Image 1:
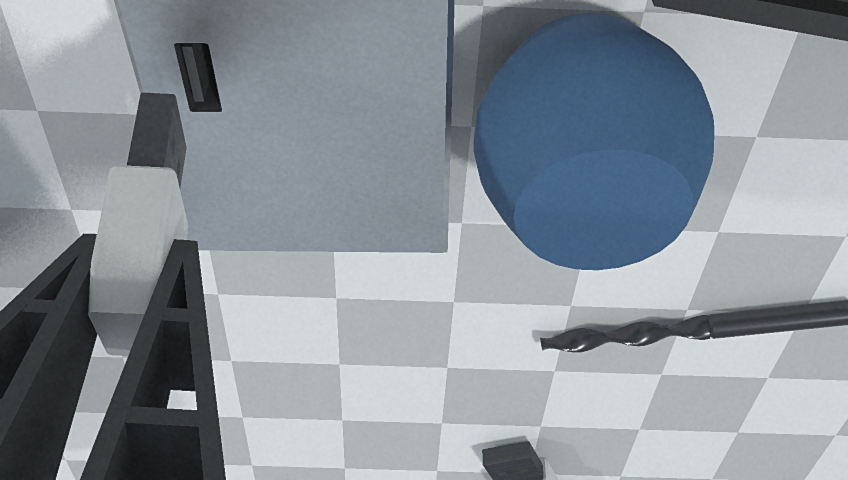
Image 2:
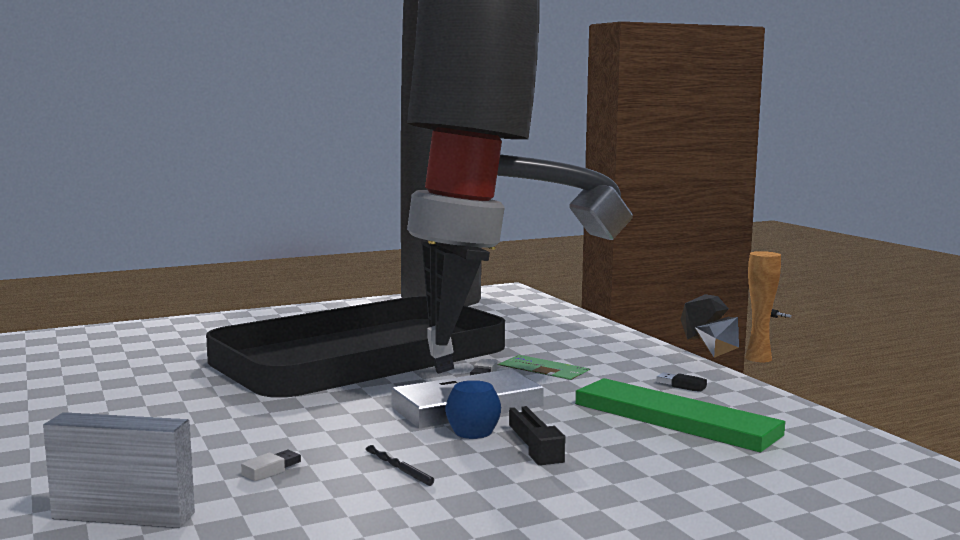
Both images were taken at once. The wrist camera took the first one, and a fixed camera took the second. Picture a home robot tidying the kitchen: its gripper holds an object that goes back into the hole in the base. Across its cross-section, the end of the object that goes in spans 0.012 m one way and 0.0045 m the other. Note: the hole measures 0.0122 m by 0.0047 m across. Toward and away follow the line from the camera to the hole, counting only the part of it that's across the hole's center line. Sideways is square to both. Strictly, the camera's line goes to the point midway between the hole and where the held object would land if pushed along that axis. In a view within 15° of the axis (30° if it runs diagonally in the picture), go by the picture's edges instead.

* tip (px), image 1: (164, 120)
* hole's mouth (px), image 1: (198, 78)
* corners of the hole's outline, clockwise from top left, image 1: (173, 42), (208, 43), (222, 112), (189, 111)
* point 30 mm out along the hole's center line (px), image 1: (156, 241)
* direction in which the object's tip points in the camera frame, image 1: [0.00, -0.86, 0.51]
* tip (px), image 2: (445, 370)
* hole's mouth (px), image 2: (448, 382)
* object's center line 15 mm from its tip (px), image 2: (441, 350)
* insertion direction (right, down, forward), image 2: [0.00, 0.98, 0.20]
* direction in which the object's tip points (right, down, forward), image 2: [0.16, 0.94, 0.29]
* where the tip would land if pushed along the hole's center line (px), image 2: (445, 381)
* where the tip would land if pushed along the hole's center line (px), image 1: (175, 82)
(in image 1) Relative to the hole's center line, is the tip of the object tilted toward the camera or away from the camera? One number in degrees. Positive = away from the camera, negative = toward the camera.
-10
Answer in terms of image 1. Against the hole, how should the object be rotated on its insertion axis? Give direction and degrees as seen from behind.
Anticlockwise 5°
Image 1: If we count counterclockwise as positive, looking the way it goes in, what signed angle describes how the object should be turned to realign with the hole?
5°
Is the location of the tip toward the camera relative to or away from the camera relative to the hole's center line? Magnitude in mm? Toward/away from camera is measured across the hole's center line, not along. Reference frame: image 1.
away, 2 mm
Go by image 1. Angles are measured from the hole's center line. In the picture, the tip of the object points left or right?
left
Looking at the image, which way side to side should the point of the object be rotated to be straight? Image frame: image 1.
Right
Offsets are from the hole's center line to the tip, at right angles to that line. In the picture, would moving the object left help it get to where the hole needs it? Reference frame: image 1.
No
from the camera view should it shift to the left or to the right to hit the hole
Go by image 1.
to the right
